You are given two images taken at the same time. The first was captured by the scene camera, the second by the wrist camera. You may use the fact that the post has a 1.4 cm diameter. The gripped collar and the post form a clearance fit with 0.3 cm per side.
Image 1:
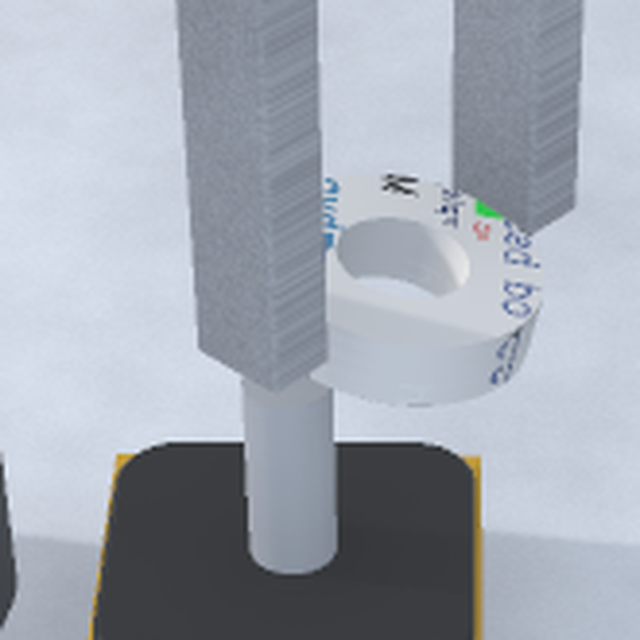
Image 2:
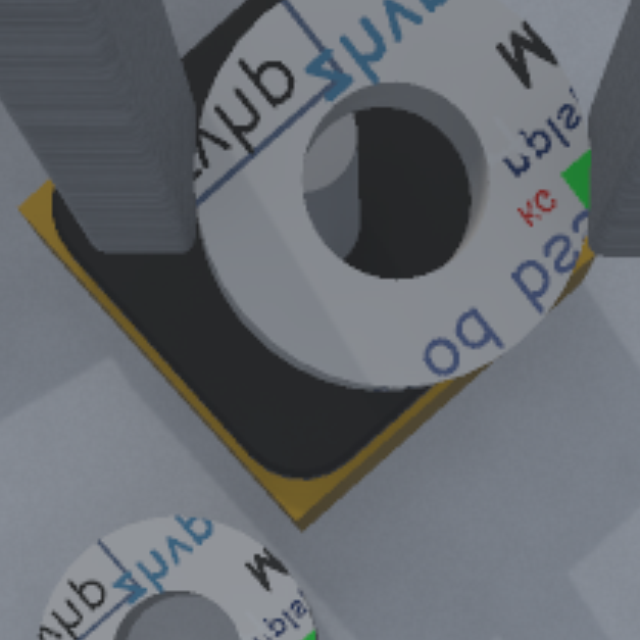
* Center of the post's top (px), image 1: (286, 380)
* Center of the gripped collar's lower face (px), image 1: (389, 317)
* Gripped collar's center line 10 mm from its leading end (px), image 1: (401, 263)
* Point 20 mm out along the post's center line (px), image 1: (282, 270)
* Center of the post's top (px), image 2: (299, 134)
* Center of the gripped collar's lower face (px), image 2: (384, 199)
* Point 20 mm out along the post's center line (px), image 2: (289, 62)
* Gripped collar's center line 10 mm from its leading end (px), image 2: (395, 183)
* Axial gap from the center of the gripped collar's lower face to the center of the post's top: 11.8 mm
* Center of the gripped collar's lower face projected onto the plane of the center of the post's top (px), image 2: (383, 233)
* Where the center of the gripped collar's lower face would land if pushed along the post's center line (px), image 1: (389, 381)

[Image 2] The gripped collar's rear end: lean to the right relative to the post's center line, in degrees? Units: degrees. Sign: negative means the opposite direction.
6

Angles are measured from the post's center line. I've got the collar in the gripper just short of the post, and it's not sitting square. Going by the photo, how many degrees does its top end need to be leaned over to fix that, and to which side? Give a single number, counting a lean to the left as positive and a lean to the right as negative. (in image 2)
6°

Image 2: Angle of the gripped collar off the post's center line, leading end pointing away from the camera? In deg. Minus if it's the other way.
10

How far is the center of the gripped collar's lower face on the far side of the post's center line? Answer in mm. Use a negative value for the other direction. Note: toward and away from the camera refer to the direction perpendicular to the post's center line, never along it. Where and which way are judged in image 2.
-12.5

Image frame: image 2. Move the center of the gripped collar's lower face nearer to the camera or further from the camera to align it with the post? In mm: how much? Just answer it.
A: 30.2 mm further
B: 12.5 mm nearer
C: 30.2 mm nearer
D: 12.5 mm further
D

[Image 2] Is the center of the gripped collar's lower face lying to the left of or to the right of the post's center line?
Right

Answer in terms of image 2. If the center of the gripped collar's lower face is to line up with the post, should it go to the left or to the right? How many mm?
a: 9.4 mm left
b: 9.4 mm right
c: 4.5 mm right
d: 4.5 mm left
a
